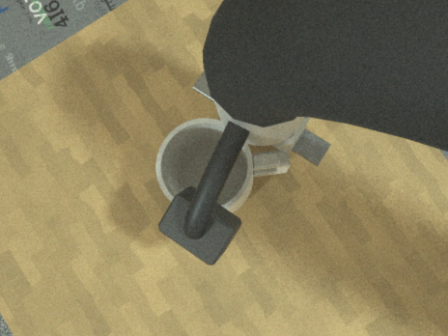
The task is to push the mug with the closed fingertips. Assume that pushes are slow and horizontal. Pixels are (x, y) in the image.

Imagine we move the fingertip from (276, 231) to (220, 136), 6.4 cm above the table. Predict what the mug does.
It slides, and turns counterclockwise by about 35° (seen from above).
